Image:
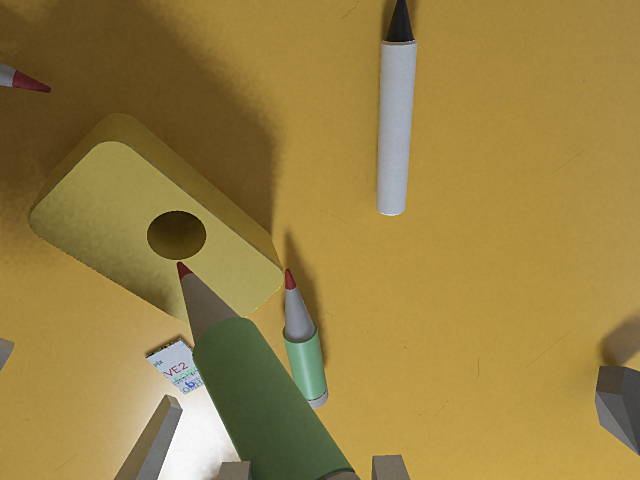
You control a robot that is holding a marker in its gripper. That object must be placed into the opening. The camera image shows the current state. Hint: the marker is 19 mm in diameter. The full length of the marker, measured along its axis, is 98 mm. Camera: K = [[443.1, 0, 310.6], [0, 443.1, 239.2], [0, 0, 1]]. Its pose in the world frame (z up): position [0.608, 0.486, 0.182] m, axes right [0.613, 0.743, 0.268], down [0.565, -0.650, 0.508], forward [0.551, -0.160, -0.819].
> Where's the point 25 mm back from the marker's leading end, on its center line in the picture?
[205, 308]

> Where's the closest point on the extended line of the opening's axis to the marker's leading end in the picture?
[178, 267]

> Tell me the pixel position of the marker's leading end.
[179, 263]

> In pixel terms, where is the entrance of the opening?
[177, 236]

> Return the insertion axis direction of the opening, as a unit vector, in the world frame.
[0.00, 0.00, -1.00]

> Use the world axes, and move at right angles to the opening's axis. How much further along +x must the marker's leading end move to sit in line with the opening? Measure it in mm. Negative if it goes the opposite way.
0.8

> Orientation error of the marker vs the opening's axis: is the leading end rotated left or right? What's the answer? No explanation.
Left

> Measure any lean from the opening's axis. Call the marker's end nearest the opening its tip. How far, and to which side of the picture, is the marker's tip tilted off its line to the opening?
16° to the left

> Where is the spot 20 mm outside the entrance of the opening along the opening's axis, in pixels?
[178, 265]

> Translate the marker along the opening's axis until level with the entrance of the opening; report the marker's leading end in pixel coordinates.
[177, 232]

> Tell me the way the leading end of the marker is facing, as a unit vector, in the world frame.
[-0.22, -0.17, -0.96]

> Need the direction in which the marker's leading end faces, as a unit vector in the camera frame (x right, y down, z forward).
[-0.52, -0.50, 0.70]

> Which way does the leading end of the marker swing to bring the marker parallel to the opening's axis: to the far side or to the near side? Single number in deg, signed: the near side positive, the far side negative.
-2

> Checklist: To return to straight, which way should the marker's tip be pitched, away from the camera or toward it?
The tip should be pitched 2° away from the camera.

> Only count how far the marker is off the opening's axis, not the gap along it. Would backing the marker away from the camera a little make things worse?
No

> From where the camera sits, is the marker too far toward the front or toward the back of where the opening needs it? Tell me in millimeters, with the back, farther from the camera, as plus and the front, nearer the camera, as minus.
-1.5 mm
